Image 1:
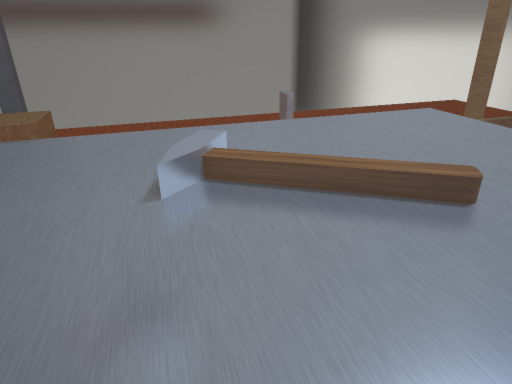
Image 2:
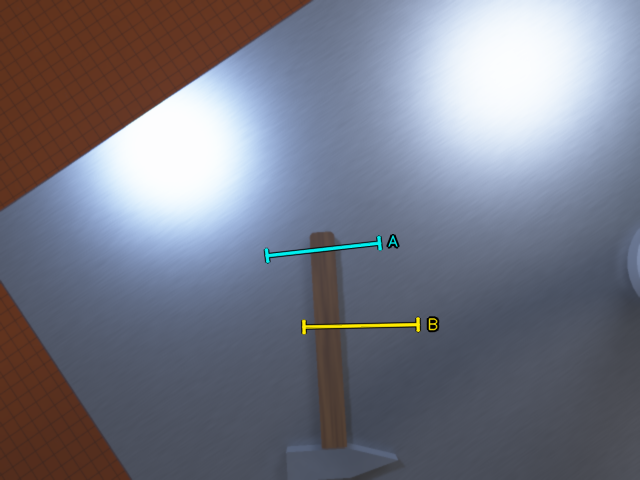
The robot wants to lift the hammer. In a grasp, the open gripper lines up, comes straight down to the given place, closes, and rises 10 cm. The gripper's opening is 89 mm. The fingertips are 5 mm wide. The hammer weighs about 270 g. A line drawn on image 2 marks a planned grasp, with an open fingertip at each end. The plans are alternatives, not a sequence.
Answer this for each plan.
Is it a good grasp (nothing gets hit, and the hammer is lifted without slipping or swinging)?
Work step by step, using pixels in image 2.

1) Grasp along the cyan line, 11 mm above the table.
Open fingertips: (267, 255) and (379, 243)
Way in: clear.
The fingers overlap it by 5 mm from their tips.
Width at the pads: 19 mm
Once gripped, the pads press on it head-on.
Weight: about 270 g
Center of mass: (330, 446), 152 mm horizontally from the middle of where it's gripped
That's more twist than the pads can resist.
Answer: No

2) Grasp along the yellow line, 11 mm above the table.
Open fingertips: (304, 326) and (418, 324)
Way in: clear.
The fingers overlap it by 5 mm from their tips.
Width at the pads: 21 mm
Once gripped, the pads press on it about 10° from head-on.
Weight: about 270 g
Center of mass: (330, 446), 91 mm horizontally from the middle of where it's gripped
That's more twist than the pads can resist.
Answer: No
